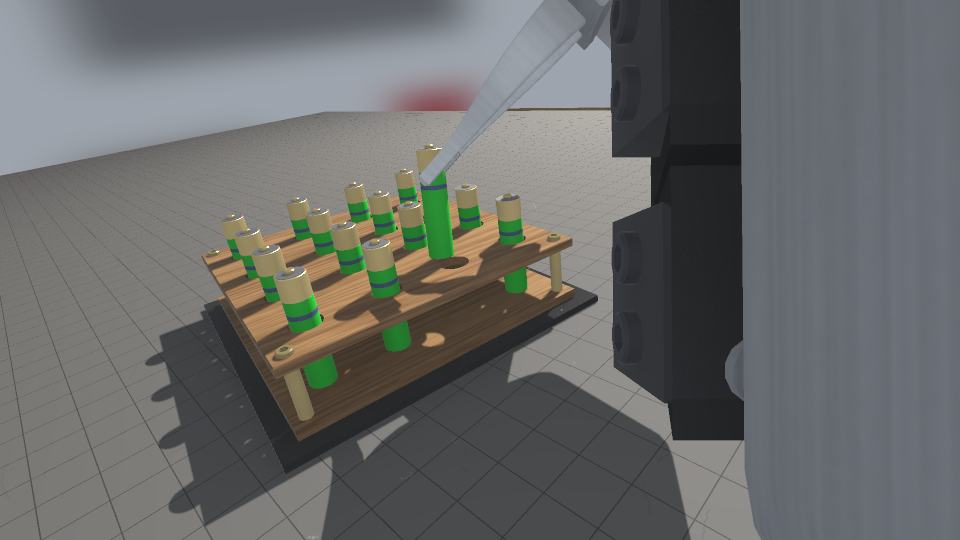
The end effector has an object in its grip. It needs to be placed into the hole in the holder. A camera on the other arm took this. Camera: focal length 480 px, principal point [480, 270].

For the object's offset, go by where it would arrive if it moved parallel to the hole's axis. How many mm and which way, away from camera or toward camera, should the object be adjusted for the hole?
4.7 mm toward the camera.

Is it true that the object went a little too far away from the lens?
Yes

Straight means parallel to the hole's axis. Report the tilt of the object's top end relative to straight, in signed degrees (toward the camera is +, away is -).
-7°

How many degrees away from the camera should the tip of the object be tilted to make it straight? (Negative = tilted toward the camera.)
7°

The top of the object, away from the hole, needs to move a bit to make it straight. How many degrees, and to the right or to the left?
3° to the left

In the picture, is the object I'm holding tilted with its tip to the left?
Yes

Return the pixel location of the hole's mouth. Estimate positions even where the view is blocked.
[453, 262]

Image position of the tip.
[441, 255]

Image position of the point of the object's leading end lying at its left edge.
[429, 257]

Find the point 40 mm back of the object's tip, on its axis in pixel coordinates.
[430, 158]

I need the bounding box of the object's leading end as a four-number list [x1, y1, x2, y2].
[429, 252, 453, 259]

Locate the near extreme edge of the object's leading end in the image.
[442, 259]

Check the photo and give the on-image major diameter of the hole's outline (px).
30 px

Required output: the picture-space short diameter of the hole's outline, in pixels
12 px

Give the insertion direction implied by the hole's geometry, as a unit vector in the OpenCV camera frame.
[0.12, 0.90, 0.42]

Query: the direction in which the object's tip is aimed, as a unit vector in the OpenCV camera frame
[0.09, 0.95, 0.31]

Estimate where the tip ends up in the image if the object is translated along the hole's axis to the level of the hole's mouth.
[442, 259]

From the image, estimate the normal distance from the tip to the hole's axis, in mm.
6.5 mm
